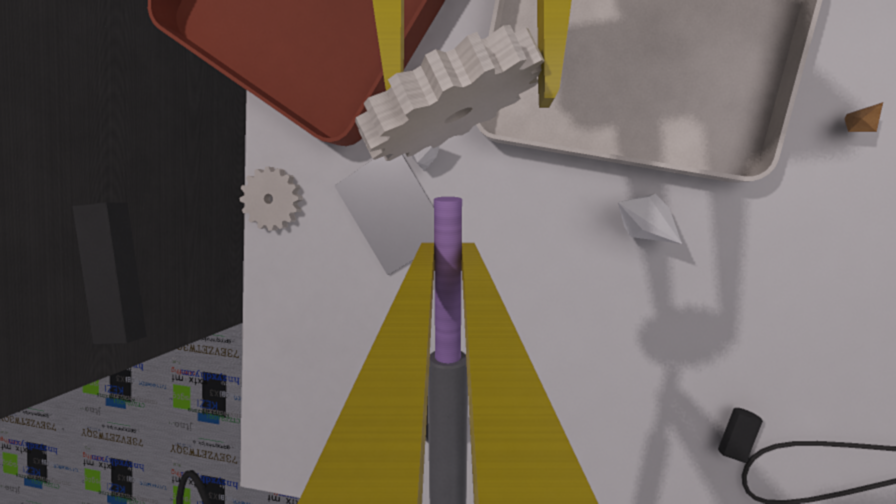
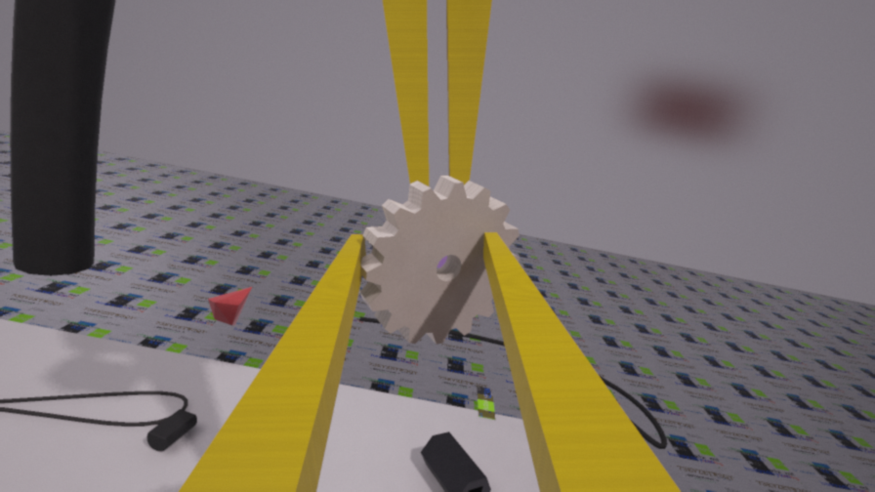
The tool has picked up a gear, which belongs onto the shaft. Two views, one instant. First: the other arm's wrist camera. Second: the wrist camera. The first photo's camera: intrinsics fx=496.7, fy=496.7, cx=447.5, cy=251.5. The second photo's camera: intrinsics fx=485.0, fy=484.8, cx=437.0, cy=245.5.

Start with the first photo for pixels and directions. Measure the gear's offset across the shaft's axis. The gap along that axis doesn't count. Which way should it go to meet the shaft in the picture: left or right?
Left
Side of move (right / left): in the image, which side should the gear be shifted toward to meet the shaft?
Left
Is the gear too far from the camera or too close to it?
Too close to the camera, by 2 mm.
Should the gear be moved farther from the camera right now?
Yes
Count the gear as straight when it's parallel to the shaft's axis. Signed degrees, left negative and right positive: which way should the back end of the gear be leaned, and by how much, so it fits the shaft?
+26°
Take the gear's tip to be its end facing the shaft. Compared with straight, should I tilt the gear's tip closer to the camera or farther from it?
Farther from the camera.
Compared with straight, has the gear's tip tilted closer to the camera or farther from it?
Closer to the camera.
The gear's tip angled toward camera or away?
toward
